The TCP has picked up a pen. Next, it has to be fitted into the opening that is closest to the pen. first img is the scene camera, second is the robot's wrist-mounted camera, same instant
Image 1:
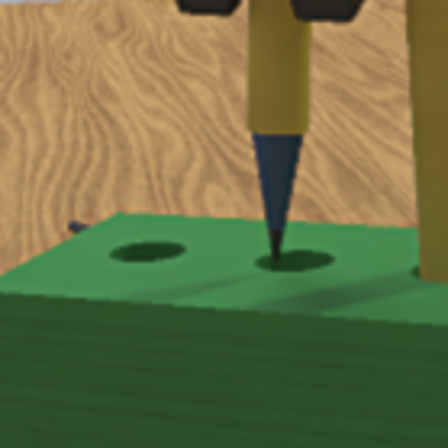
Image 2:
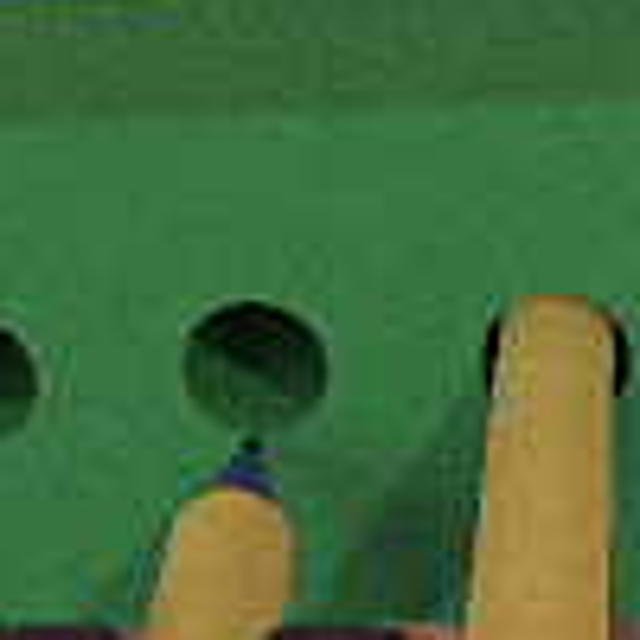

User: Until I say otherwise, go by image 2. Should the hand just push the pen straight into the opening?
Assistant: Not yet. Tilt the pen's rear end 2° left and 5° farther from the camera, pivoting on its leading end. Shift the pen 1 mm left and 4 mm closer to the camera. Then slide it straight in.
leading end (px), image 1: (275, 261)
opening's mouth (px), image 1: (294, 260)
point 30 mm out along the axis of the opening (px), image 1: (278, 18)
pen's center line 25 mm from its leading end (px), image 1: (279, 55)
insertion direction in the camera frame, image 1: [0.08, 0.99, 0.15]
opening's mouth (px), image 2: (255, 369)
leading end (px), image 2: (253, 440)
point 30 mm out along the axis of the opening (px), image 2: (180, 604)
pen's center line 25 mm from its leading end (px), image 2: (217, 614)
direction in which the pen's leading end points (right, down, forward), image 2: [-0.04, -0.46, 0.89]
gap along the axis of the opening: 1 mm
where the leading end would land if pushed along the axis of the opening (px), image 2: (256, 432)
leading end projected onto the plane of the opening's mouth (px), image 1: (276, 271)
